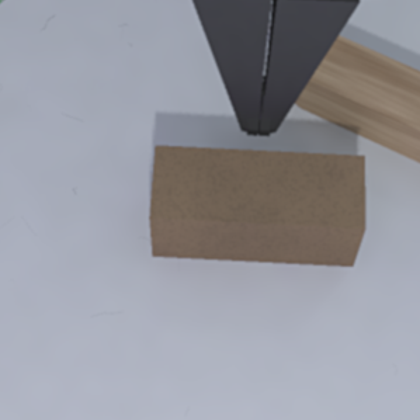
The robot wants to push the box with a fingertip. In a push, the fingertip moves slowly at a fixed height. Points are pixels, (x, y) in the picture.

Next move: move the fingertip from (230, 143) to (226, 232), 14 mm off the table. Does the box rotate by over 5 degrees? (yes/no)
yes
